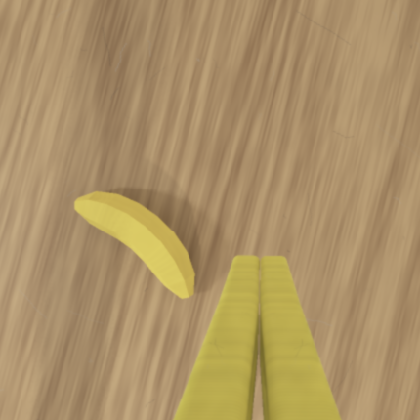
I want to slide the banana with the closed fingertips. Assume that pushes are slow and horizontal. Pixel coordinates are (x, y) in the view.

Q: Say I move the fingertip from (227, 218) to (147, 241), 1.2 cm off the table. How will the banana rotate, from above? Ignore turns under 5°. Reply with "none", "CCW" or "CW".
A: CW
